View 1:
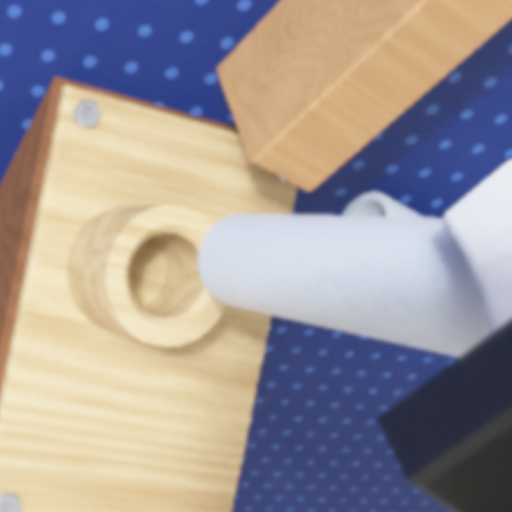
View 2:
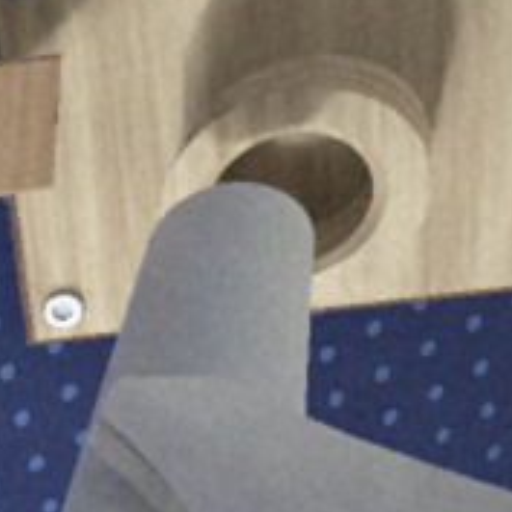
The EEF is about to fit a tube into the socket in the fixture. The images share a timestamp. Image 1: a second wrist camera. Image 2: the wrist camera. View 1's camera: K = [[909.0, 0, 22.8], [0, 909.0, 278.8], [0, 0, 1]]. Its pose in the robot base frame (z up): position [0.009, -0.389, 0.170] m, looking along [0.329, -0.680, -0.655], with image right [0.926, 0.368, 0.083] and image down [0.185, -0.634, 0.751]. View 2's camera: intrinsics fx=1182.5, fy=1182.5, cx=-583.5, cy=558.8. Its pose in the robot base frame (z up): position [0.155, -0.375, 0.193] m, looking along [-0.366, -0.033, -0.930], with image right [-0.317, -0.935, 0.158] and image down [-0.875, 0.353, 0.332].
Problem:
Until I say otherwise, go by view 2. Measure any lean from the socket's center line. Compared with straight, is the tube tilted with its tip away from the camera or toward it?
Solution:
It's tilted with its tip toward the camera.
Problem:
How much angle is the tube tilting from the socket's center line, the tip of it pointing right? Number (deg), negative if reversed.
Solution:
-2
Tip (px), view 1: (240, 260)
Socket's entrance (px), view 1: (171, 275)
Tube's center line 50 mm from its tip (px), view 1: (424, 282)
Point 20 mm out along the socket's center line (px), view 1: (221, 282)
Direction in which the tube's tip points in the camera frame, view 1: [-0.26, -0.08, 0.96]
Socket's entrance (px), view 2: (287, 204)
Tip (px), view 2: (226, 251)
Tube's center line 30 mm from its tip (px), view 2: (207, 352)
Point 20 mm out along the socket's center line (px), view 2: (276, 250)
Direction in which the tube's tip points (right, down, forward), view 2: [0.52, -0.53, 0.66]
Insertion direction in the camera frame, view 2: [0.56, -0.48, 0.67]
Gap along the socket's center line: 23 mm
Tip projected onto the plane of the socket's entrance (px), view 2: (243, 200)
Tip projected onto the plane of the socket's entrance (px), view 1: (181, 255)
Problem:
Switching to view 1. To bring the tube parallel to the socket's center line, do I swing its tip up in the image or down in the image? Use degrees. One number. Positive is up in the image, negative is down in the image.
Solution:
-1
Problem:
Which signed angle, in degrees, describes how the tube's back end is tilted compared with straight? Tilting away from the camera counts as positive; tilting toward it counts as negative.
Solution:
-3°
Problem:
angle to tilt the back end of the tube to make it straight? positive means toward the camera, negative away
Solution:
-3°
